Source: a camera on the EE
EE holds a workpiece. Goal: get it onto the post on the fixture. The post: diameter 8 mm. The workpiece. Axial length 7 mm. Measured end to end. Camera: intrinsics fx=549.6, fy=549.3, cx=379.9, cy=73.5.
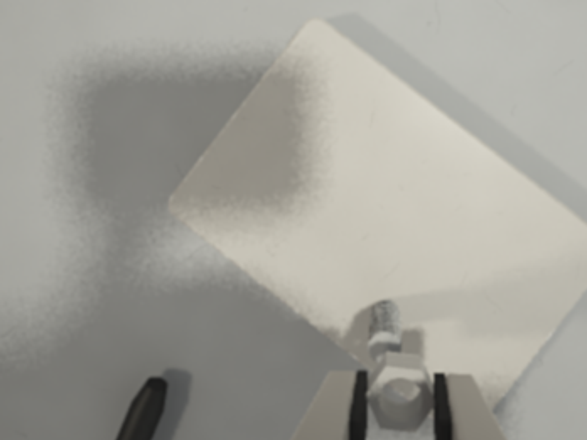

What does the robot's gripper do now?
Move the workpiece 4 mm left and 4 mm toward the camera. Then guide it straight on.
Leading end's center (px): (400, 382)
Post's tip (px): (384, 349)
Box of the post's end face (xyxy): [368, 332, 401, 365]
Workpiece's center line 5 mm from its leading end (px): (400, 394)
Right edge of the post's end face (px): (401, 349)
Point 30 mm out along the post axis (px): (383, 431)
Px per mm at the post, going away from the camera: 4.3
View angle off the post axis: 26°
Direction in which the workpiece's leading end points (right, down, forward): [0.04, 0.03, 1.00]
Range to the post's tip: 14.3 cm
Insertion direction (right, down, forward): [0.02, 0.01, 1.00]
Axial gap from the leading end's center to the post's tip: 7 mm
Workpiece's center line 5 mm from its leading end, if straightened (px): (401, 395)
